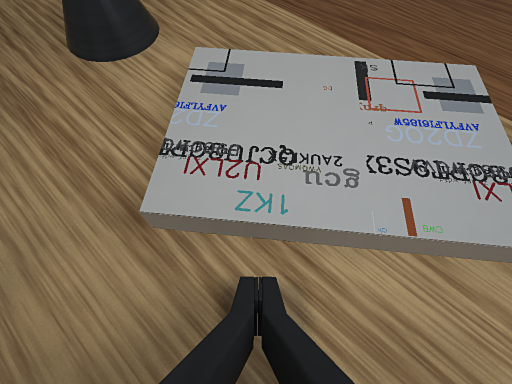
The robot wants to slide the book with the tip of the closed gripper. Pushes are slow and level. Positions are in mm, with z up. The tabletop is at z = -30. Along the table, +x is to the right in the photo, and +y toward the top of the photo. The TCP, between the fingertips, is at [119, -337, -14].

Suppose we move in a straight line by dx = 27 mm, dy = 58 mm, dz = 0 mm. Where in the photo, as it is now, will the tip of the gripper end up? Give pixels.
[309, 175]

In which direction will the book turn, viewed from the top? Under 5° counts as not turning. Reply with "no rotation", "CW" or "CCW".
no rotation

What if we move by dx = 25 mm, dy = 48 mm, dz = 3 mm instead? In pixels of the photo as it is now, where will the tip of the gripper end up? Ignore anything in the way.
[308, 189]
